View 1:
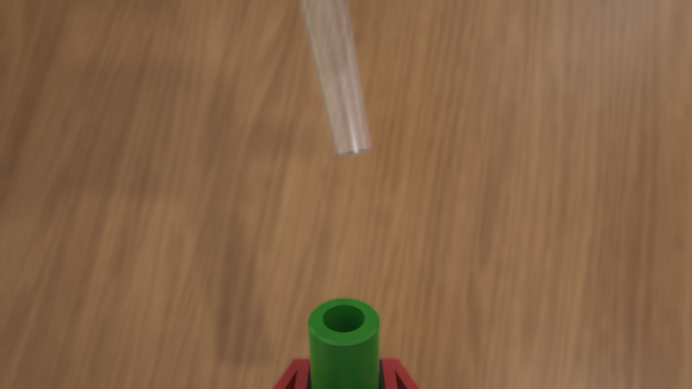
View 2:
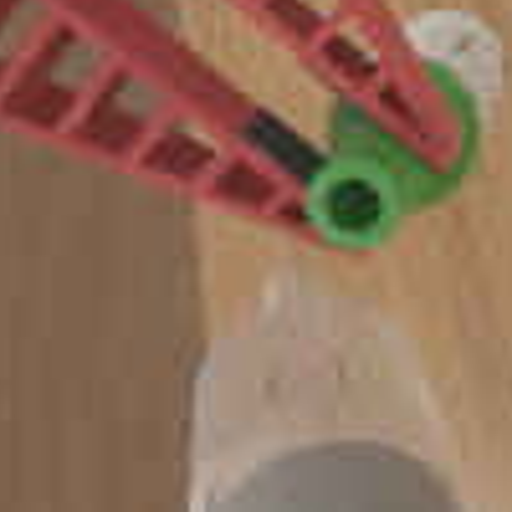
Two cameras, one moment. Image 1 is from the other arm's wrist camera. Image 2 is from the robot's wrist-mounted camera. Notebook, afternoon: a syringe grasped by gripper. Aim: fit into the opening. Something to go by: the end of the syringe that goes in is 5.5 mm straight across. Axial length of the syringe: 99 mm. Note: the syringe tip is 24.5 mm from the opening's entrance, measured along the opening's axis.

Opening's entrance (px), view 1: (343, 318)
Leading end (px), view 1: (352, 152)
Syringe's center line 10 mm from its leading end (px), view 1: (336, 67)
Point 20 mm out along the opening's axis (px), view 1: (340, 187)
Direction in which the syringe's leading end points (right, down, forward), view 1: [0.19, 0.97, 0.17]
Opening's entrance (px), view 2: (353, 206)
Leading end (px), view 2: (292, 291)
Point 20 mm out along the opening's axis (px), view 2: (313, 263)
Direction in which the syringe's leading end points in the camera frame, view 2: [-0.17, -0.31, 0.93]
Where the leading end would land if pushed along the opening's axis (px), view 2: (344, 217)
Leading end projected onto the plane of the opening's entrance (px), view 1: (354, 317)

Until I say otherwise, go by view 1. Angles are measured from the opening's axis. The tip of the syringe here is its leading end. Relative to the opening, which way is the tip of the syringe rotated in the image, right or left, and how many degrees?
Right, 10 degrees

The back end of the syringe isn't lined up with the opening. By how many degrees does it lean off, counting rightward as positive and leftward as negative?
-10°

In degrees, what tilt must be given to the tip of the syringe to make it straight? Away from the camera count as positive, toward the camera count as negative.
+13°

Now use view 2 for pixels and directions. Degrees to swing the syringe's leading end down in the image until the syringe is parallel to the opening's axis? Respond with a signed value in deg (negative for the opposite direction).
0
